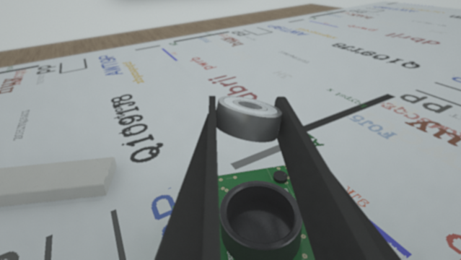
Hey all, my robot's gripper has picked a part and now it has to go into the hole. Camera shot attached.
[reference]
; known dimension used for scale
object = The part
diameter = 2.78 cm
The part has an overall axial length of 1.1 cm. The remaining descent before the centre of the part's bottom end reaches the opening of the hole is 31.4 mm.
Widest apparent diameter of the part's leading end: 65 px
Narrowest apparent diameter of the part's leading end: 21 px
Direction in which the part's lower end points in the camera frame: [-0.18, 0.98, 0.12]
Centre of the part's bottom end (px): (245, 128)
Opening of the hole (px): (259, 210)
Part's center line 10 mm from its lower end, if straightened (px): (244, 108)
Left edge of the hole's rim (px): (226, 208)
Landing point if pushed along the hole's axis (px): (246, 185)
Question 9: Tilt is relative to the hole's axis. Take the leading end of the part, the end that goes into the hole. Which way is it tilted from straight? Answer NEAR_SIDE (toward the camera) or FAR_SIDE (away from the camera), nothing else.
NEAR_SIDE
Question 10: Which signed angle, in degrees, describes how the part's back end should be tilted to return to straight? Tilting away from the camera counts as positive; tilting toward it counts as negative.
-15°
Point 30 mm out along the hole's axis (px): (260, 151)
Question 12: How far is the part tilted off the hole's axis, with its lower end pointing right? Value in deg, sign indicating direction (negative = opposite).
-12
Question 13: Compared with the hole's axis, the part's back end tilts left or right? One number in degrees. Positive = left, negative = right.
-12
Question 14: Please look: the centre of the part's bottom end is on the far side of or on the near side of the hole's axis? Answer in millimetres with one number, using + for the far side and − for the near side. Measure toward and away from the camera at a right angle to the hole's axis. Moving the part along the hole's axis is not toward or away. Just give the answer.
13.4
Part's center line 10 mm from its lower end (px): (249, 106)
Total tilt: 19 degrees
